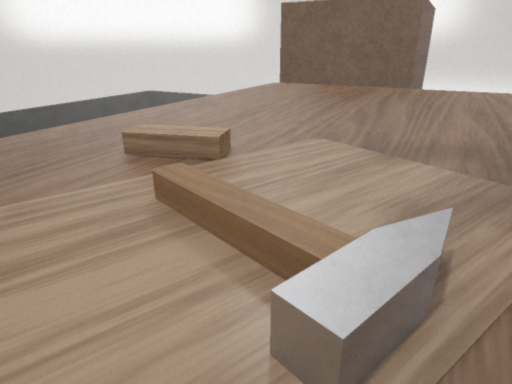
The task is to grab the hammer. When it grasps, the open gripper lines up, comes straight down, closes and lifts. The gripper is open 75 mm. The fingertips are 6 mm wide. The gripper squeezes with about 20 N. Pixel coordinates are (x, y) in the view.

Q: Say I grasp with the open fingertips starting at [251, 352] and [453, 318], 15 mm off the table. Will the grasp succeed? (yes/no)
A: no
